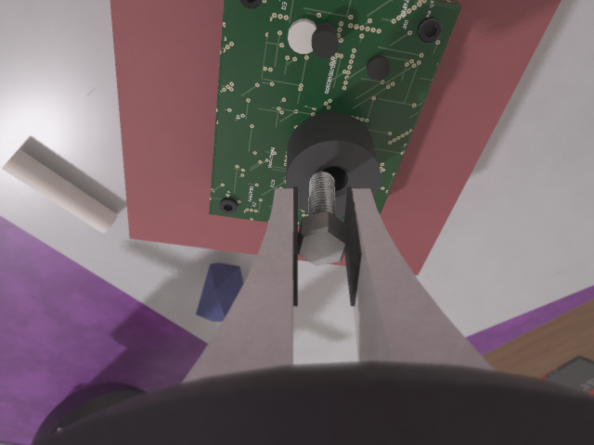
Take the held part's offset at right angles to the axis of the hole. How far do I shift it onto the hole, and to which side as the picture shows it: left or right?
2.6 mm to the right
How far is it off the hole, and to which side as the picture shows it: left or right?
2.6 mm to the left
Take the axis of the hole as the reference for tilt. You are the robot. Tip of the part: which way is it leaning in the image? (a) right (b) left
a
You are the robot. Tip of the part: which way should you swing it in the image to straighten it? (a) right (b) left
b
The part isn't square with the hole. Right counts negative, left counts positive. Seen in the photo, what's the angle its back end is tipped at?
2.3°
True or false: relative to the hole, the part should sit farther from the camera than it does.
True
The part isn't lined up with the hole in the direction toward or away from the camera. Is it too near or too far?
Too near
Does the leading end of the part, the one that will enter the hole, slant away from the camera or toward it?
away
